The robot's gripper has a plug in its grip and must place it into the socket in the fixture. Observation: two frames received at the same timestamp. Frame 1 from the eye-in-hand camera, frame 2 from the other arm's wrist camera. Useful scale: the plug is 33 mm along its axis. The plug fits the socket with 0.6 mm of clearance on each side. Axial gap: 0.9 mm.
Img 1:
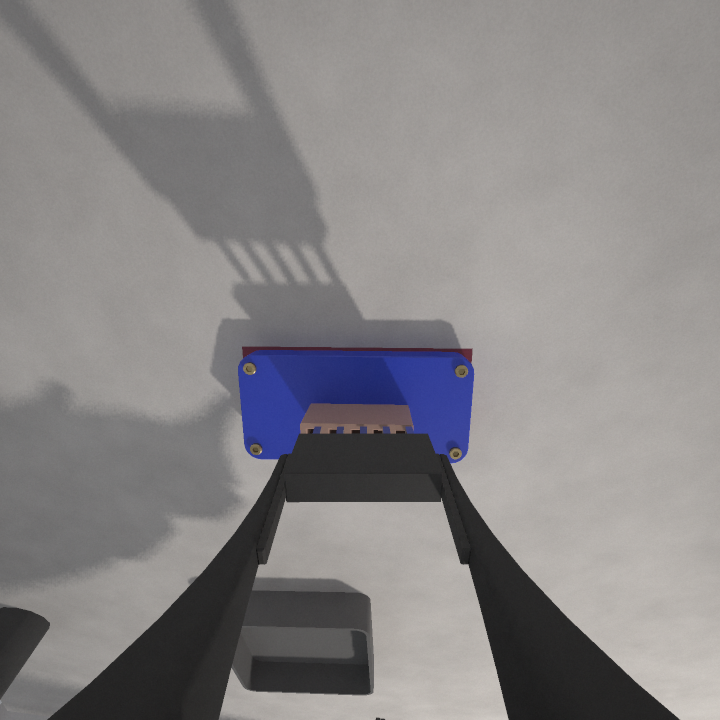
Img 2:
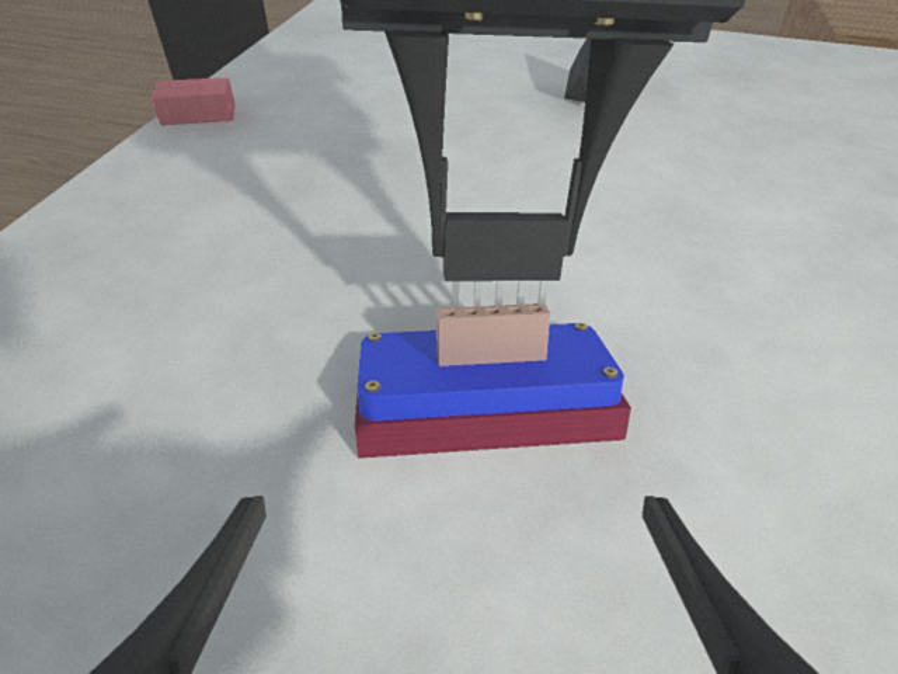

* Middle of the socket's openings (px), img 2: (492, 310)
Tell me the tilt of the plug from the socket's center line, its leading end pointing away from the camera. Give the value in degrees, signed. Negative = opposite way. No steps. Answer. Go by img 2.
1.1
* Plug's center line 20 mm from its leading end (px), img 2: (502, 253)
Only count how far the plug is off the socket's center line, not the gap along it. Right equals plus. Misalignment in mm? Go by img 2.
2.0 mm
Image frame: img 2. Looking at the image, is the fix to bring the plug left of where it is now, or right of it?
The fix is to bring it left.
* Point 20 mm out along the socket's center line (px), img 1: (352, 464)
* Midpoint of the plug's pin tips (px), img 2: (498, 305)
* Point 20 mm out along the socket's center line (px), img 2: (494, 258)
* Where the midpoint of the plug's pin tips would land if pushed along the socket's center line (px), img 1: (363, 428)
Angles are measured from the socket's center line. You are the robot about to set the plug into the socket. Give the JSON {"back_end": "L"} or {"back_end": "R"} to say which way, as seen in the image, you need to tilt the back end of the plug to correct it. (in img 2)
{"back_end": "L"}
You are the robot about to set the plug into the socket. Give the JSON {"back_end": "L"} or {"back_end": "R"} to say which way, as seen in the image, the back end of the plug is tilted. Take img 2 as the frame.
{"back_end": "R"}
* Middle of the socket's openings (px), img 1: (356, 435)
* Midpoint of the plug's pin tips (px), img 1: (363, 429)
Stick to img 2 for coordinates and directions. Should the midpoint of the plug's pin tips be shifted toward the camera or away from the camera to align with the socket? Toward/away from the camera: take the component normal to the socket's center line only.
Toward
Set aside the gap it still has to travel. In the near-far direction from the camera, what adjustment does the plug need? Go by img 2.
Move it nearer the camera.
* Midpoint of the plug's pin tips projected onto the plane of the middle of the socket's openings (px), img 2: (498, 307)
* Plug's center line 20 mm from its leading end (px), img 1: (363, 460)
